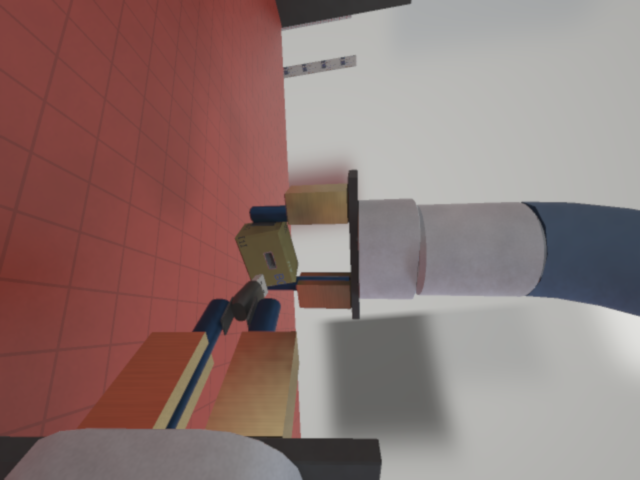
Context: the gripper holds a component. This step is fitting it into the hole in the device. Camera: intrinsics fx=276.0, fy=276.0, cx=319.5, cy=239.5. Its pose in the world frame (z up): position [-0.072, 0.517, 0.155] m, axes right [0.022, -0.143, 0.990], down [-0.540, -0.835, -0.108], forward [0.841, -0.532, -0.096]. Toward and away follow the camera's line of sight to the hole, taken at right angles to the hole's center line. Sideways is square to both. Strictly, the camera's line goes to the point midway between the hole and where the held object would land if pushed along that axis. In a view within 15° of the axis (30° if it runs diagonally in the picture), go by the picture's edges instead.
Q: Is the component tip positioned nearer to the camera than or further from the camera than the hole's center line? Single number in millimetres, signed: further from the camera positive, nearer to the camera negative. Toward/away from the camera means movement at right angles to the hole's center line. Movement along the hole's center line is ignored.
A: 0.1
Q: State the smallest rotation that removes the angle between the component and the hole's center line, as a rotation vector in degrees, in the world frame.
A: [1, 4, 12]
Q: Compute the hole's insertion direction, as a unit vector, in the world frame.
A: [0.99, -0.13, -0.02]
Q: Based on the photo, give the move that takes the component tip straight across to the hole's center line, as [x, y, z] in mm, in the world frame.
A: [0.0, 0.1, -0.1]
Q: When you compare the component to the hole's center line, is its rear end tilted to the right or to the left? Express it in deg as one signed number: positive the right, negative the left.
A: -9
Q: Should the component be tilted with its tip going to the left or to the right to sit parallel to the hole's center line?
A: left
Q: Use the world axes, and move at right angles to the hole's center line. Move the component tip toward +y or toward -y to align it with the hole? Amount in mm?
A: 0.1 mm +y
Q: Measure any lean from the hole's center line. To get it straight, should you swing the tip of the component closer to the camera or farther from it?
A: closer
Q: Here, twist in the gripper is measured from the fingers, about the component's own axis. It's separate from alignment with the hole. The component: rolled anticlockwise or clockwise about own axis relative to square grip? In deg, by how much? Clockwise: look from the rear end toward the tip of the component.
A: 11° anticlockwise
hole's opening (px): x=270, y=260
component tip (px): x=262, y=283
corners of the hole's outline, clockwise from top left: x=264, y=253, x=271, y=252, x=276, y=267, x=269, y=269
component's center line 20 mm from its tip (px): x=250, y=298
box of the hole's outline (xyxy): [264, 252, 276, 269]
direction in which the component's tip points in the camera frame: [0.11, -0.23, 0.97]
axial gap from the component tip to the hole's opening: 27.5 mm
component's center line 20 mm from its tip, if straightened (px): x=254, y=305
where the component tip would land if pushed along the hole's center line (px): x=270, y=260
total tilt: 13°
